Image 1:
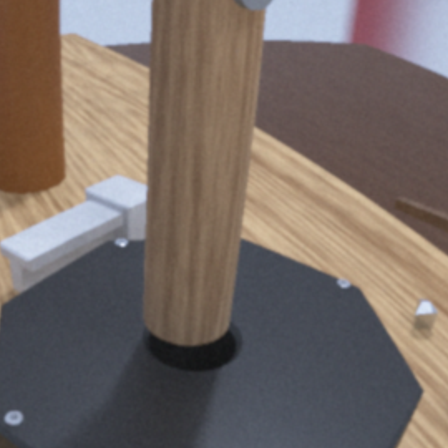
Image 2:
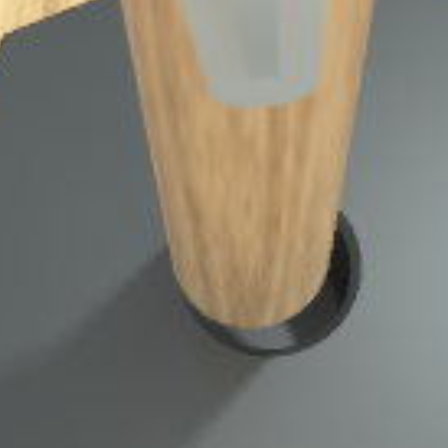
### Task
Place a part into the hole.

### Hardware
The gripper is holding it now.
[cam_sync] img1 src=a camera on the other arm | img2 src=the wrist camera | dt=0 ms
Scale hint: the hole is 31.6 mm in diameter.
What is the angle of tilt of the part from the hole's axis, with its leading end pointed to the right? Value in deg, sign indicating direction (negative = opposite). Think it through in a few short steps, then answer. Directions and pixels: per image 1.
Leading end at [186, 321]
50 mm back along its center line: [196, 187]
If it were straight, that would be at [196, 187]
The difference has a component of 0.0 px to the right
At about 3.43 px/mm, that's 0.0 / 3.43 = 0.0 mm
Its tail end leans asin(0.0 / 50) = 0° that way
=> 0

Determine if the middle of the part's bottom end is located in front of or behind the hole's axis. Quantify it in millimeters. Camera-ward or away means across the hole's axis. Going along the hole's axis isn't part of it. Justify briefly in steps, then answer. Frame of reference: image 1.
Image 1: leading end at [186, 321], hole at [192, 337]
Image 2: leading end at [250, 252], hole at [269, 264]
Let g be the gap along the axis, d the offset away from image 1's camera, and s the offset to the right in image 1
s ≈ -2.8 mm
In image 1 it looks 5.2 mm out along the axis: 0.78 g + 0.63 d + 0.01 s = 5.2
In image 2 it looks 2.0 mm out along the axis: 0.3 g + 0.82 d - 0.49 s = 2.0
Solving: g = 8.6 mm, d = -2.4 mm
=> 2.4 mm in front
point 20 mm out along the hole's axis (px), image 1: [197, 290]
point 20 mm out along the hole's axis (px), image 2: [270, 230]
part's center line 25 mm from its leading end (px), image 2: [250, 207]
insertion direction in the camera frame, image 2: [-0.01, 0.43, 0.90]
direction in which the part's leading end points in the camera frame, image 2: [-0.01, 0.43, 0.90]
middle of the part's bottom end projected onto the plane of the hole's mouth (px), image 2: [250, 266]
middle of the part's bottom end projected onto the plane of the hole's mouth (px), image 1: [184, 340]

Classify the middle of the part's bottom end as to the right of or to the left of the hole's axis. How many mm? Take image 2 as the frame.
3.6 mm left

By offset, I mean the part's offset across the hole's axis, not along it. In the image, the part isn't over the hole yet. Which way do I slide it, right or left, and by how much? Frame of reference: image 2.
Right, 3.6 mm

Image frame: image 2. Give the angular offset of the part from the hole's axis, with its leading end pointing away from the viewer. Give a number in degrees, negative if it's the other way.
0
